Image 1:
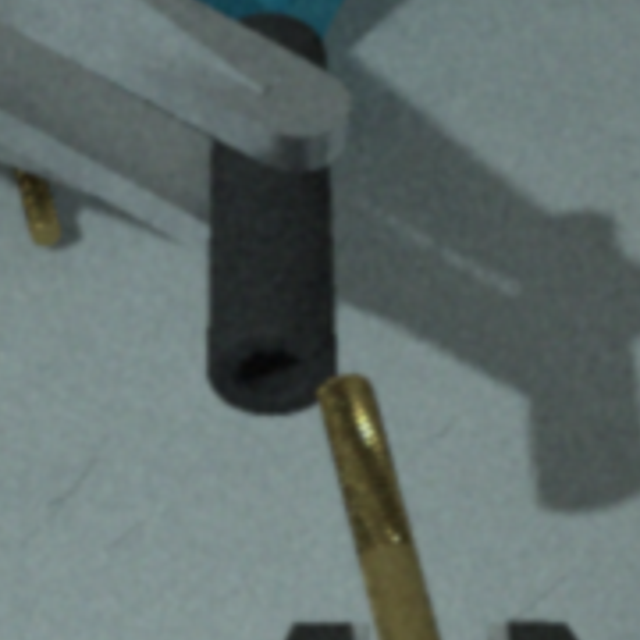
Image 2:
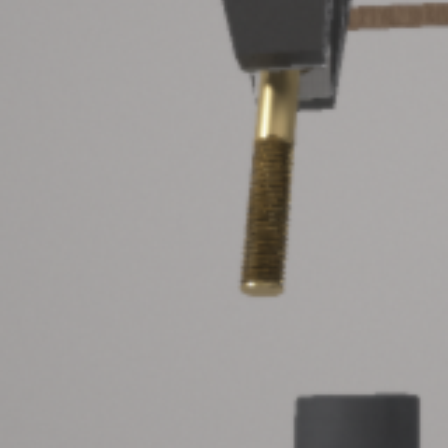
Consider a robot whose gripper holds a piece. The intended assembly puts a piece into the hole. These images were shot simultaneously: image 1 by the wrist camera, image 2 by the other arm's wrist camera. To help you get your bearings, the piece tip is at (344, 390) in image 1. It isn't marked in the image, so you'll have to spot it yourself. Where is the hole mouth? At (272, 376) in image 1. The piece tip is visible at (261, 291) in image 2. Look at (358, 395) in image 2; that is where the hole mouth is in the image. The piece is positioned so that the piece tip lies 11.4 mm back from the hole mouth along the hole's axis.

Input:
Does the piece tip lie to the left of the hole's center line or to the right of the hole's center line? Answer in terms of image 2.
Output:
Left
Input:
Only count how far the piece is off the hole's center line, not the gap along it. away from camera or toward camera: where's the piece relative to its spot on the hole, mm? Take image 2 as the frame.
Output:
away from camera, 7 mm
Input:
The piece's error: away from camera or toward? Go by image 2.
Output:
Away from the camera.
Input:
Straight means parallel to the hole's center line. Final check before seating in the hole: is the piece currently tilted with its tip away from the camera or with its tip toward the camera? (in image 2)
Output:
It is tilted with its tip 10° toward the camera.
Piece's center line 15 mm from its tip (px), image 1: (381, 530)
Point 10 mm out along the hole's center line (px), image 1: (273, 459)
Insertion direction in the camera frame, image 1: [-0.02, -0.82, 0.58]
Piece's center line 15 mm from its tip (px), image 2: (272, 168)
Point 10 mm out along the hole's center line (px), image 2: (359, 295)
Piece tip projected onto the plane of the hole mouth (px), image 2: (256, 398)
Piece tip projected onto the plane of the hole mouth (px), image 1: (341, 294)
